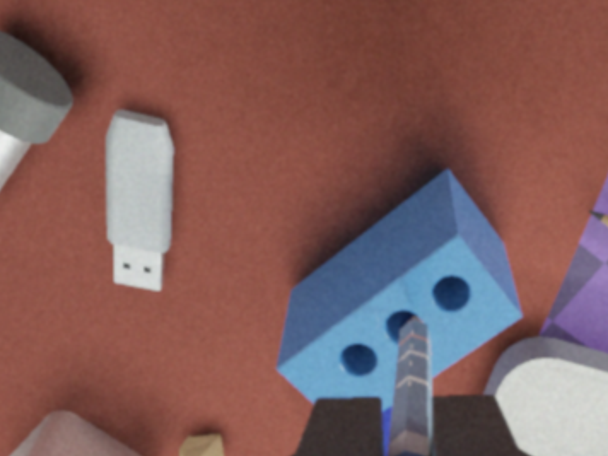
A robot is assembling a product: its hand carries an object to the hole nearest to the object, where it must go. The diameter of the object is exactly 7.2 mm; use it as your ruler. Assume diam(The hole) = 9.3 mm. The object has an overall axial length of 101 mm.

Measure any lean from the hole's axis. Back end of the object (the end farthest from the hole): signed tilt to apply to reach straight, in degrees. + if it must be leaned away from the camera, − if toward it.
14°
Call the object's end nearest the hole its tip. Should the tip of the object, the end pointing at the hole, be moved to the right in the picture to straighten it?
No
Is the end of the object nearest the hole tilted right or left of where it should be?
right
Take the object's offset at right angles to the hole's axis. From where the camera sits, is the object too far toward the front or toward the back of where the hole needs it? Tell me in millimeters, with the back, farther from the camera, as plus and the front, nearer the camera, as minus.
-4.0 mm
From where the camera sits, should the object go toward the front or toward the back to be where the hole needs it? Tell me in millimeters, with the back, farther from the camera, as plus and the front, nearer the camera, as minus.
+4.0 mm
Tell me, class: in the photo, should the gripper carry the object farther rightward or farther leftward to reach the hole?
It should carry it farther leftward.
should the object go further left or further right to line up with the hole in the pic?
further left
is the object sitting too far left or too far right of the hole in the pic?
too far right
